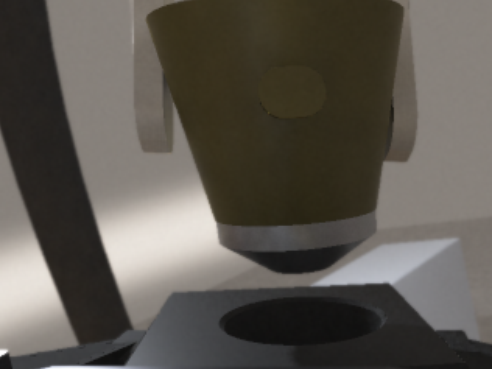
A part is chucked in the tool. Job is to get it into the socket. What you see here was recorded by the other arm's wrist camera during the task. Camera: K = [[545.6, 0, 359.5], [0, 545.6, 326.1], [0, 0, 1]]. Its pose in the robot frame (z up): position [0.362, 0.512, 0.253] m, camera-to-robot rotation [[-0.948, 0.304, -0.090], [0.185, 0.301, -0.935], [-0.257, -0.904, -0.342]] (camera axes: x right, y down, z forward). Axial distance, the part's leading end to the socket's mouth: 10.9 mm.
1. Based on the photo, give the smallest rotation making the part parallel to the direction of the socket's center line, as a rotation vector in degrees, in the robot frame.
[2, -3, 0]
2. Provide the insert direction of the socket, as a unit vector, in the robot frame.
[0.26, 0.00, -0.97]
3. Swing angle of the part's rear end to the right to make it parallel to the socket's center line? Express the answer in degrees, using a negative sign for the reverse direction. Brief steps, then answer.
Leading end at (301, 266)
30 mm back along its center line: (286, 109)
If it were straight, that would be at (295, 109)
The difference has a component of 8.7 px to the left
At about 5.35 px/mm, that's 8.7 / 5.35 = 1.6 mm
Its rear end leans asin(1.6 / 30) = 3° that way, so its leading end points to the right
So: +3
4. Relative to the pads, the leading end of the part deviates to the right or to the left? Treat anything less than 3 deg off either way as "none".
right
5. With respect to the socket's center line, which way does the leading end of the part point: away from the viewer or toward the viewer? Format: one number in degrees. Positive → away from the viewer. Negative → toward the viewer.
+2
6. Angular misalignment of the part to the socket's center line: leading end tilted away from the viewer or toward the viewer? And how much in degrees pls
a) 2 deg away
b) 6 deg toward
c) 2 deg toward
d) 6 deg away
a
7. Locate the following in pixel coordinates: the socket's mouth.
(303, 317)
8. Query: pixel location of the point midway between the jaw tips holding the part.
(282, 151)
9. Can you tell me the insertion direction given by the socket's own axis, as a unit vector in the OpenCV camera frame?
[0.01, 0.95, 0.31]
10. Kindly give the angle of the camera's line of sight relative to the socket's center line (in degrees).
73
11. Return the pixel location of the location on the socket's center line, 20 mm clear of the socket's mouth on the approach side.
(300, 221)
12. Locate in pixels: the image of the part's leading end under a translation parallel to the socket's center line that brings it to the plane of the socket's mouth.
(303, 316)
